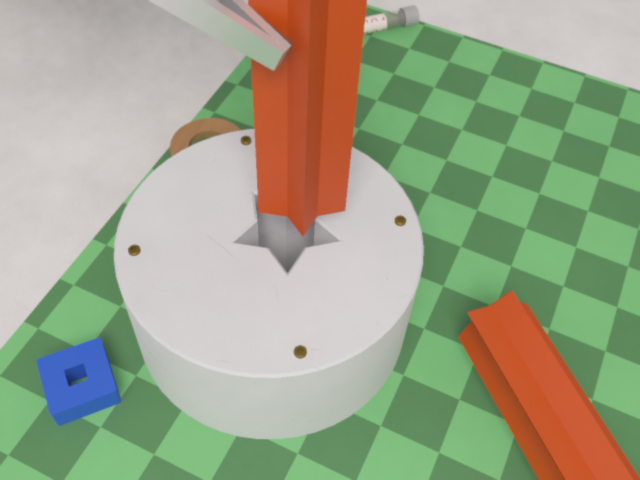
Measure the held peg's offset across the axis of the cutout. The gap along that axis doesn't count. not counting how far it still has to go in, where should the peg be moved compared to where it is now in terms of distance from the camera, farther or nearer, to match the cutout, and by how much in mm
nearer, 5.2 mm
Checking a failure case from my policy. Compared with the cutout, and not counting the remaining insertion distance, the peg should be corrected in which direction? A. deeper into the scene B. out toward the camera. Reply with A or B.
B
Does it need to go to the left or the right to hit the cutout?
left
